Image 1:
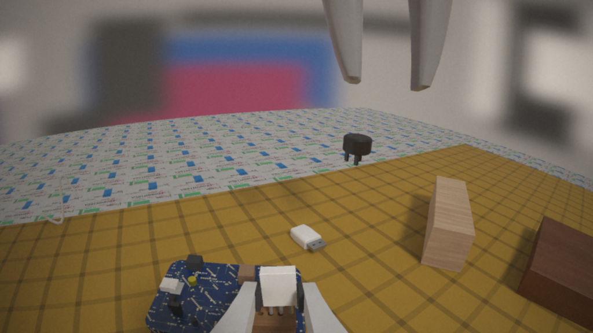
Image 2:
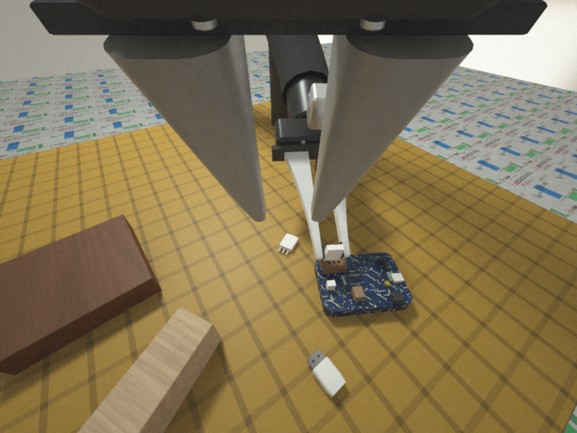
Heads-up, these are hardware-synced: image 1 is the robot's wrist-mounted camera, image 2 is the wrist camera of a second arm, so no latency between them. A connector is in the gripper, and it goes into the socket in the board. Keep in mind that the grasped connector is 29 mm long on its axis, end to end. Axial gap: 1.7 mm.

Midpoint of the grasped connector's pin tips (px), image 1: (281, 312)
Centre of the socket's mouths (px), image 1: (270, 313)
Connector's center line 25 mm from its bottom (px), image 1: (278, 275)
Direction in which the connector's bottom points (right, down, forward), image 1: [0.03, 0.97, 0.22]
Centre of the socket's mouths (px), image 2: (334, 262)
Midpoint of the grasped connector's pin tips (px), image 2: (329, 261)
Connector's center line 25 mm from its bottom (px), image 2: (334, 249)
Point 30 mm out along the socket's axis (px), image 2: (338, 244)
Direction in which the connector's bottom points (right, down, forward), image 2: [-0.09, 0.62, 0.78]
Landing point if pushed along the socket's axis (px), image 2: (328, 262)
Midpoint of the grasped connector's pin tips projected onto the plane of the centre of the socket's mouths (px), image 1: (281, 314)

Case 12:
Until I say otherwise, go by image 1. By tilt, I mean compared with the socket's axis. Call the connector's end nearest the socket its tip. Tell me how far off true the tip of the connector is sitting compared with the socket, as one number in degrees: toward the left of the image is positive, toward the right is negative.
-4°

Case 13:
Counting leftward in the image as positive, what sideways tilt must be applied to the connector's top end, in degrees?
-4°

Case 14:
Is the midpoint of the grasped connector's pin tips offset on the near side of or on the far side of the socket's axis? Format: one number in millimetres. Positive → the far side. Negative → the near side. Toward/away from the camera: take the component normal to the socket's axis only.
-1

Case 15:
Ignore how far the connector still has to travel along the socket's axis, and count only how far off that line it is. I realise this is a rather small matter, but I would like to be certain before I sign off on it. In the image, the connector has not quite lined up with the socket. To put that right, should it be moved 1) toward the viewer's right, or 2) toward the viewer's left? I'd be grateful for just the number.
2

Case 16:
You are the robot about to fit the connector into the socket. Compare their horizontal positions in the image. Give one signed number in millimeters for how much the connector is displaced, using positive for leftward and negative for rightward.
-6 mm

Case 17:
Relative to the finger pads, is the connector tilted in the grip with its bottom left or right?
Right

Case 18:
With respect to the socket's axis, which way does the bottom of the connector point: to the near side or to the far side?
Near side

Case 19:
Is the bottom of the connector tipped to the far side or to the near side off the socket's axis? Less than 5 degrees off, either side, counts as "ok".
Near side

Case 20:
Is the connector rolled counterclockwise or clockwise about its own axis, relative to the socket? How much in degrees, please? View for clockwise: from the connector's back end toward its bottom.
0 degrees

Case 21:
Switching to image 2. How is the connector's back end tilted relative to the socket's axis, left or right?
Right
